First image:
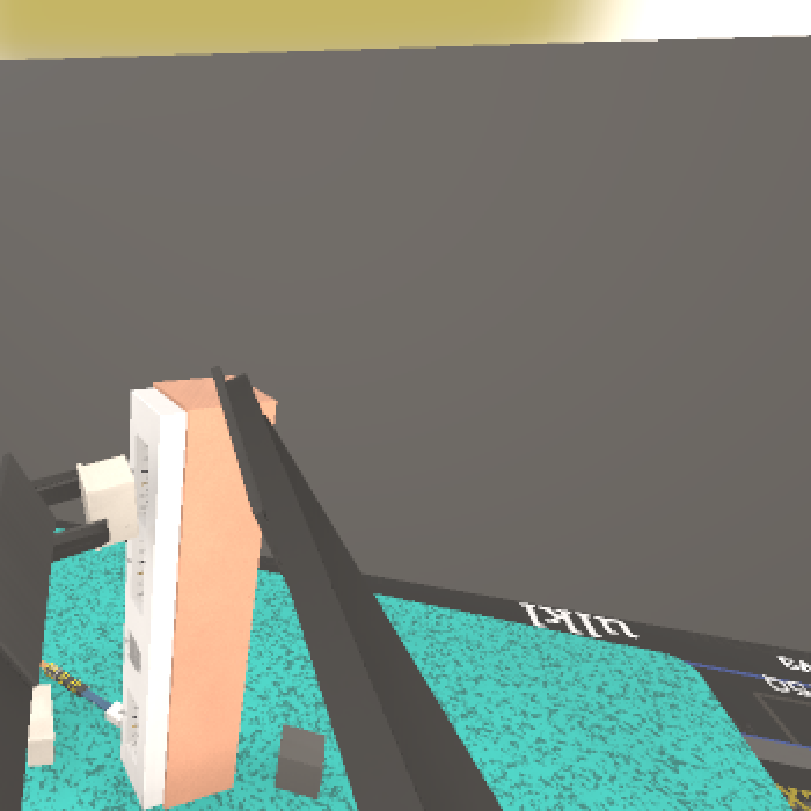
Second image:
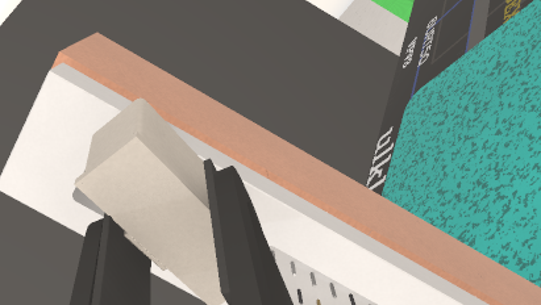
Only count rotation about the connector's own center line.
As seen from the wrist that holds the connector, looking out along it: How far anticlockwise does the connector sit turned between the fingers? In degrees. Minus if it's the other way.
15

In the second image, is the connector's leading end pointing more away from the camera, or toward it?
away
